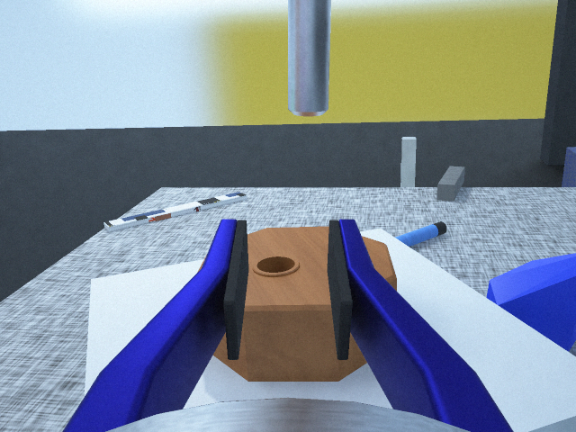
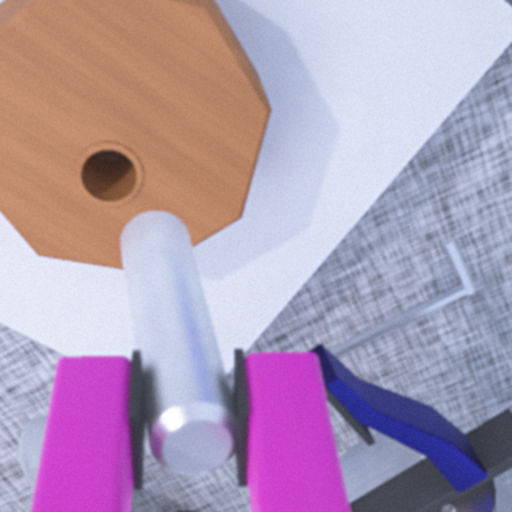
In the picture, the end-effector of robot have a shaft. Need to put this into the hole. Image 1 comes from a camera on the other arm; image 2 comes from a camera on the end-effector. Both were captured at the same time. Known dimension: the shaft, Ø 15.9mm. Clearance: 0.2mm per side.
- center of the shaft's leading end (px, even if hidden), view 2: [154, 238]
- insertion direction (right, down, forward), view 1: [0.05, 0.94, 0.33]
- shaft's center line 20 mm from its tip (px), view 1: [308, 60]
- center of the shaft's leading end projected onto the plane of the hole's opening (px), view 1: [313, 259]
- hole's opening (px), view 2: [109, 176]

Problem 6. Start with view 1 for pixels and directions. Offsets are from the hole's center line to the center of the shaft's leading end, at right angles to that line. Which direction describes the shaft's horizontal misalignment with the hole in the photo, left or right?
Right

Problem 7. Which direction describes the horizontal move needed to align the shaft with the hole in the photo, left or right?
Left
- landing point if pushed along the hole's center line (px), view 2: [146, 134]
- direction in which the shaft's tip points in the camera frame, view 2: [-0.15, -0.61, 0.78]
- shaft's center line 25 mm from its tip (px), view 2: [165, 294]

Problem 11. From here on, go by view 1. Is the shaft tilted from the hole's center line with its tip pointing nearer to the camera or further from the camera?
further

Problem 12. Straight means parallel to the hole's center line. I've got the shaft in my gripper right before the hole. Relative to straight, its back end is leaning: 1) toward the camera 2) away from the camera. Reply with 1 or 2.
1
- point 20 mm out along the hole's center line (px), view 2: [108, 206]
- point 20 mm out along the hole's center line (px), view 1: [273, 220]

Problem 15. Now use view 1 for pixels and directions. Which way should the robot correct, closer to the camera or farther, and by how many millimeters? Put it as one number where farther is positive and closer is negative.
-3 mm
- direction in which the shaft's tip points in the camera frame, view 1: [0.00, 0.93, 0.36]
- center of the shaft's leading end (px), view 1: [308, 113]

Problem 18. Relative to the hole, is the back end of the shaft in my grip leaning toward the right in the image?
Yes

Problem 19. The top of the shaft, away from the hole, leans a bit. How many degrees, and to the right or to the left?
3° to the right
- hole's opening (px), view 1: [275, 264]

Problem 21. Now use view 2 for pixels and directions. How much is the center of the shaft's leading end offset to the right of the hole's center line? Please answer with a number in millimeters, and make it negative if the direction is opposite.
11

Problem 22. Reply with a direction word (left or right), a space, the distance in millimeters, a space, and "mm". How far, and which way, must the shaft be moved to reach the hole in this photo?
left 11 mm
